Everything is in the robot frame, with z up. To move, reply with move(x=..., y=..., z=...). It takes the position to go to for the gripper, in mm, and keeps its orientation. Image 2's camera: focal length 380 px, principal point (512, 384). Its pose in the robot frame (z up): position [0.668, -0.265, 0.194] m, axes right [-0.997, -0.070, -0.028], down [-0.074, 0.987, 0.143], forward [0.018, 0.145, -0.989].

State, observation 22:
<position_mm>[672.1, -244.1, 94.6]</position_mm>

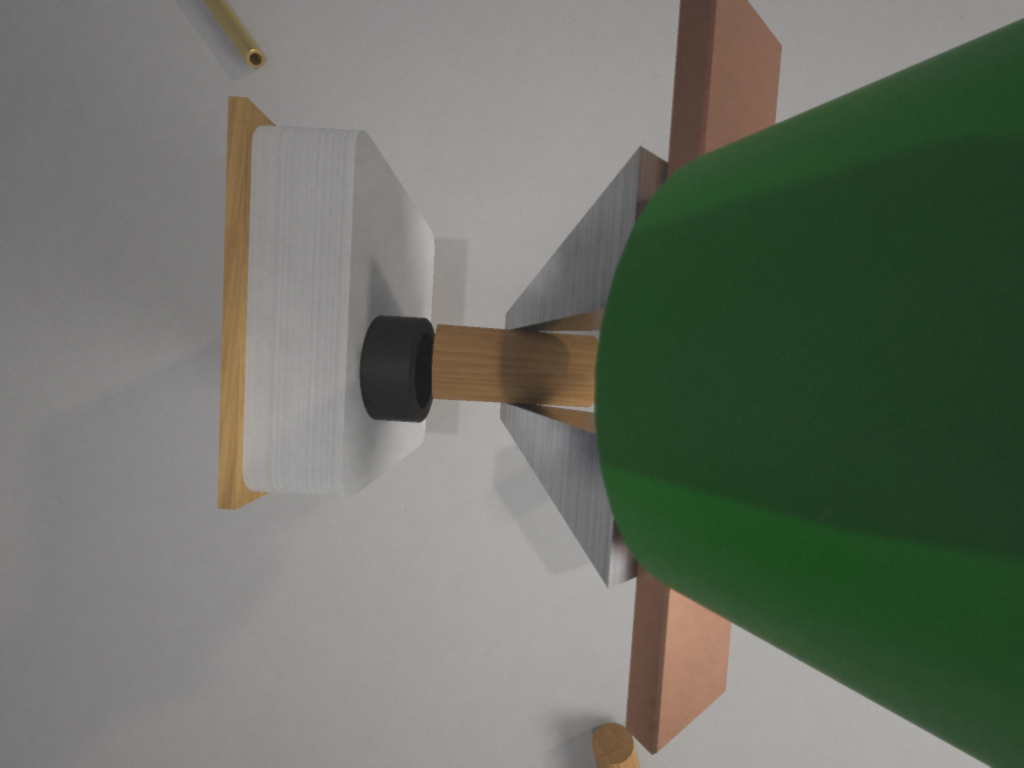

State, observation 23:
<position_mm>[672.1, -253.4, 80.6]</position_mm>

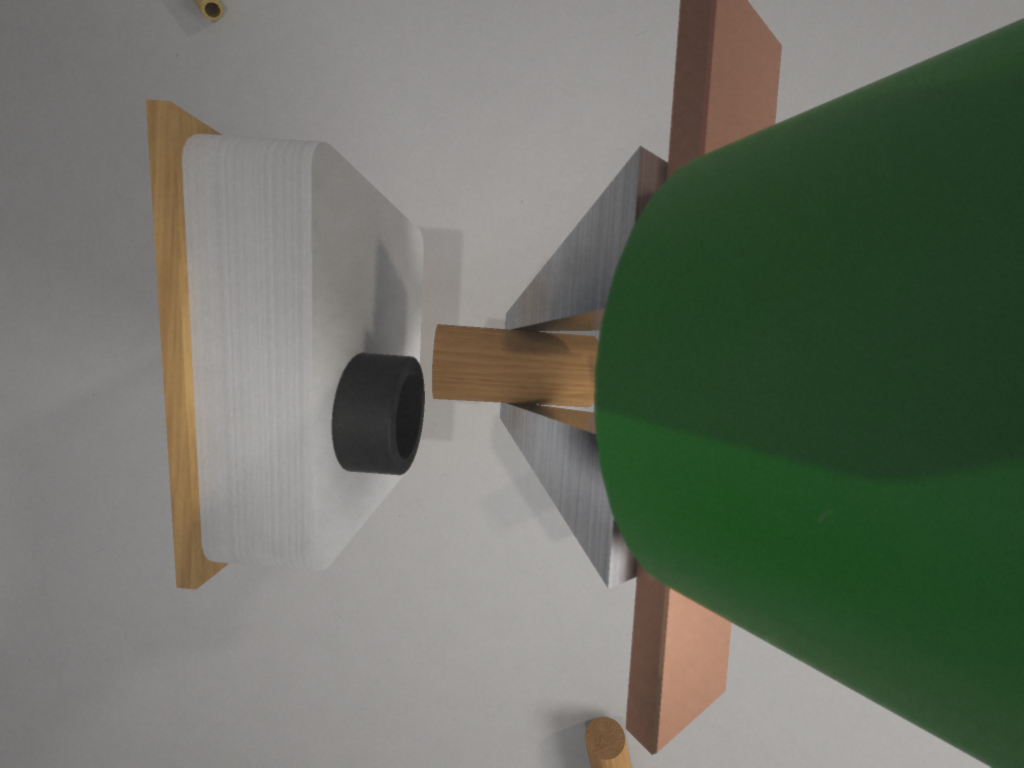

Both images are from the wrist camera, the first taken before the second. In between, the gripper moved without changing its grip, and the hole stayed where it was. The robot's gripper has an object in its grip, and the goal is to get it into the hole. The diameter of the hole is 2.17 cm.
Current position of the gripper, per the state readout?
[672.1, -253.4, 80.6]
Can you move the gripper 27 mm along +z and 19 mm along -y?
move(x=672.1, y=-272.4, z=107.6)
